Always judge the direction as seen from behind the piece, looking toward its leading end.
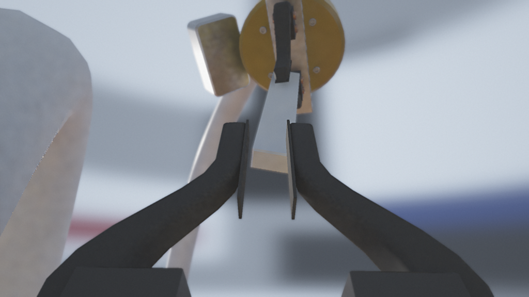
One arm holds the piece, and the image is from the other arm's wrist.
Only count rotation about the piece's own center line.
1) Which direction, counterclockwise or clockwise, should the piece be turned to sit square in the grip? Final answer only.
clockwise
